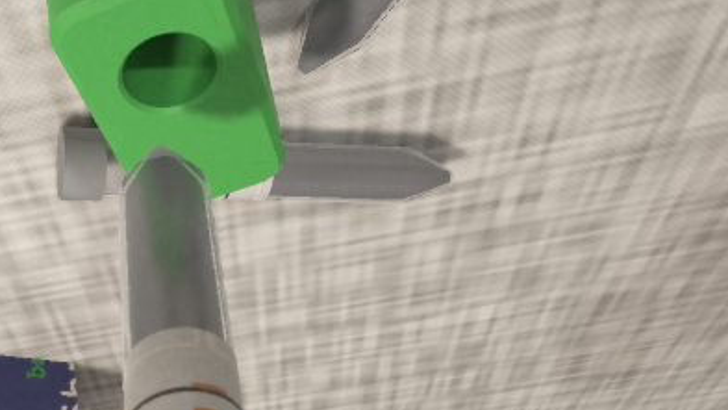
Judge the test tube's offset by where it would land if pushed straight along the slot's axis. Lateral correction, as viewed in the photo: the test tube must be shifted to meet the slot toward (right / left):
Right
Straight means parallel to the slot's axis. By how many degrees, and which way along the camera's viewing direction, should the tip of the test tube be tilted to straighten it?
18° toward the camera
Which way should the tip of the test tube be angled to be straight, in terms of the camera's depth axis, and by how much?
Toward the camera, 18°
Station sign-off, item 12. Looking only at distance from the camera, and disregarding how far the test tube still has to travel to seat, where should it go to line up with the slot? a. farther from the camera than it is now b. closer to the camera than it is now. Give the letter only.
b
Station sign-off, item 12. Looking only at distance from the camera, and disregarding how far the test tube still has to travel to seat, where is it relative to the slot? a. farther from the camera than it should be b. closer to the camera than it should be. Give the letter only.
a
